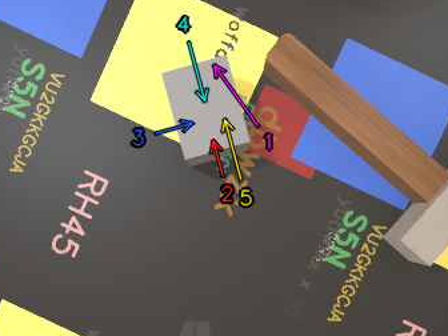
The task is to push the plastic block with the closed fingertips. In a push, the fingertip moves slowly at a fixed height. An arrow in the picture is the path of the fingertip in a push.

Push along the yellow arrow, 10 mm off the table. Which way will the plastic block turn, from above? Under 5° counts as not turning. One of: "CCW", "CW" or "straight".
CCW
